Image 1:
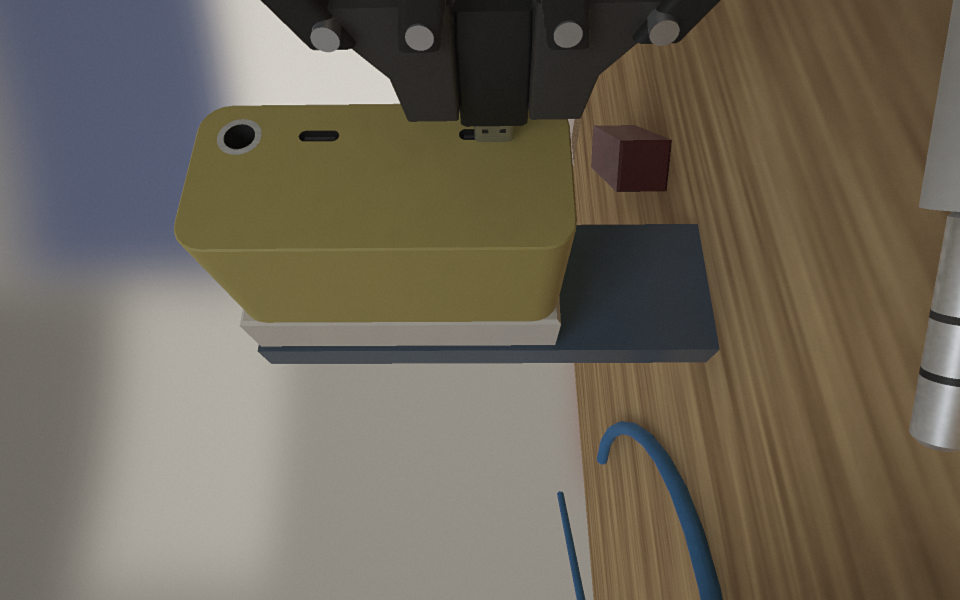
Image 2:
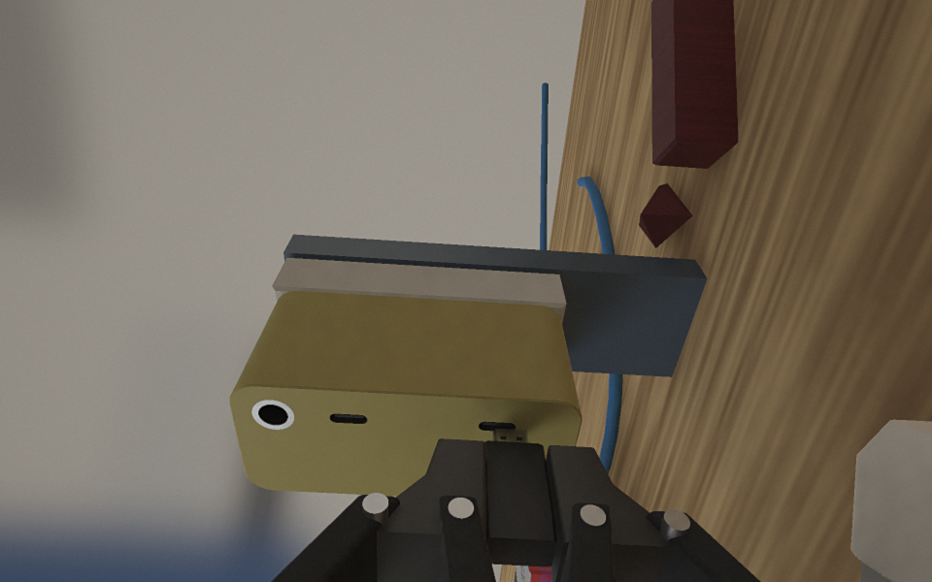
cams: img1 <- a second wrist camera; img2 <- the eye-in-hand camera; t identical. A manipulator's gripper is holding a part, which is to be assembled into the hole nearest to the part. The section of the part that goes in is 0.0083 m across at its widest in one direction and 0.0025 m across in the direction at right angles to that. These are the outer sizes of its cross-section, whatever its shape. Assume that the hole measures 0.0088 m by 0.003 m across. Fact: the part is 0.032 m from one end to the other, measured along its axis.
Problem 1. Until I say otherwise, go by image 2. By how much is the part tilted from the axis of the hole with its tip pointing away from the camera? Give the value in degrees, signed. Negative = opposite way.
5

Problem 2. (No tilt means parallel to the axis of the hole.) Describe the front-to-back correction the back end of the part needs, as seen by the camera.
Leaning away from the camera

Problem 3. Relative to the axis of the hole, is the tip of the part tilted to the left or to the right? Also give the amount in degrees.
0°

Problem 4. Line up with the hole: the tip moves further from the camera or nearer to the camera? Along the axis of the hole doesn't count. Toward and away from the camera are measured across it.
Nearer

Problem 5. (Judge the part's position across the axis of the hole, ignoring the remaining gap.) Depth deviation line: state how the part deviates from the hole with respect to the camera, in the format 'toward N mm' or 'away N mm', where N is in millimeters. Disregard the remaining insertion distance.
away 2 mm

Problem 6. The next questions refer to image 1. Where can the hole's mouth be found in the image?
[479, 134]

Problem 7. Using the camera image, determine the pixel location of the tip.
[494, 138]

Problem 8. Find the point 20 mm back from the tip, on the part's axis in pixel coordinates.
[493, 59]

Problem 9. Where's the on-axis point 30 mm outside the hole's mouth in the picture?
[475, 15]

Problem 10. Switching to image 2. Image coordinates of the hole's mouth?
[497, 426]

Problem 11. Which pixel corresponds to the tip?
[510, 432]

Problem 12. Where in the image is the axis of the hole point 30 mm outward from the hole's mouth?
[503, 545]

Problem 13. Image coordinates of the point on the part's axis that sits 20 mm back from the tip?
[515, 500]

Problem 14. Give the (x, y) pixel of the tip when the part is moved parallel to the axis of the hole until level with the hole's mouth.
[509, 431]

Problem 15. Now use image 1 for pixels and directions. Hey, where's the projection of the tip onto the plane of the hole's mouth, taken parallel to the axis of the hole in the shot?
[494, 139]
